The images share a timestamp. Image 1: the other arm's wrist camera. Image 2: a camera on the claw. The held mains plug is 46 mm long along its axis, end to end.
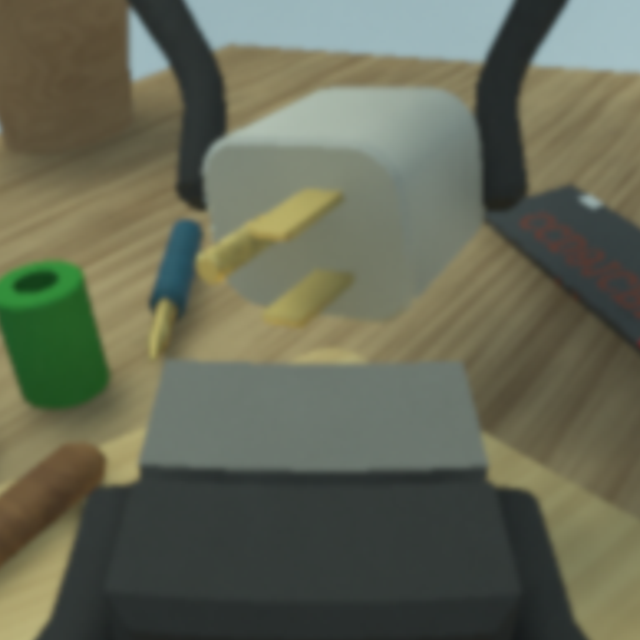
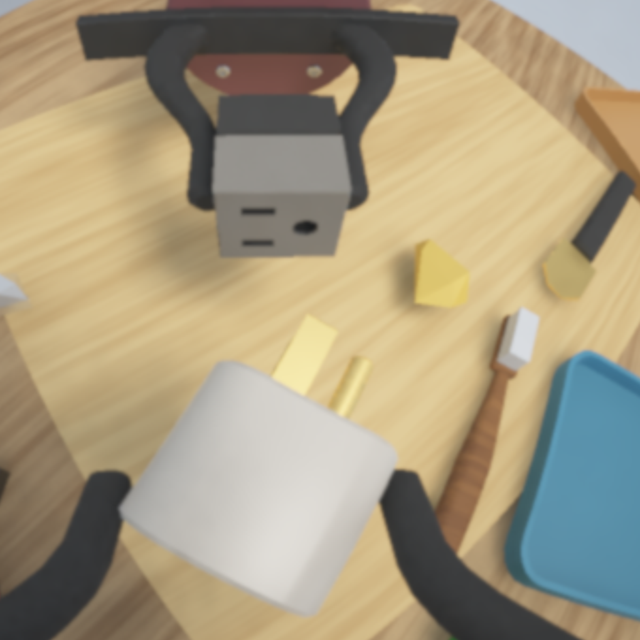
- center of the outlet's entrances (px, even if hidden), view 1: (313, 463)
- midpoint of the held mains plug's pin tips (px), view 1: (242, 275)
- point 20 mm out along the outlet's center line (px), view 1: (313, 360)
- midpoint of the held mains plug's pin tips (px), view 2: (337, 346)
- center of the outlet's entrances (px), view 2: (280, 228)
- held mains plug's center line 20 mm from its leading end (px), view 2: (288, 437)
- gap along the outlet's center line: 31.5 mm
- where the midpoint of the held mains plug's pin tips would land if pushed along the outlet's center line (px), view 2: (324, 212)
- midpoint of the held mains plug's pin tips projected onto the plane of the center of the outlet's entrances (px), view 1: (219, 418)

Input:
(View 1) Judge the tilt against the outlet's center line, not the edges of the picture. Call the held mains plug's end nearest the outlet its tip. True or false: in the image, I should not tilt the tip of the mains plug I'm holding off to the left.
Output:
True

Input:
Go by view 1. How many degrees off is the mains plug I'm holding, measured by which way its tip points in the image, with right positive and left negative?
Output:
-29°

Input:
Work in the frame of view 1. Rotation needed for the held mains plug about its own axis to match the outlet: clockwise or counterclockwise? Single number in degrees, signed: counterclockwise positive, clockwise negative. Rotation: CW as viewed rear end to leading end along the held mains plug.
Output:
9

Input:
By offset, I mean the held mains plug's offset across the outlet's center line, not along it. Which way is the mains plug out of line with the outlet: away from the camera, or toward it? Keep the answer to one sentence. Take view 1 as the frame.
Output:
It is out of line toward the camera.

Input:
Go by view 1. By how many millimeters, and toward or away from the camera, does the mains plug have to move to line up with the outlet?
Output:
5.1 mm away from the camera.
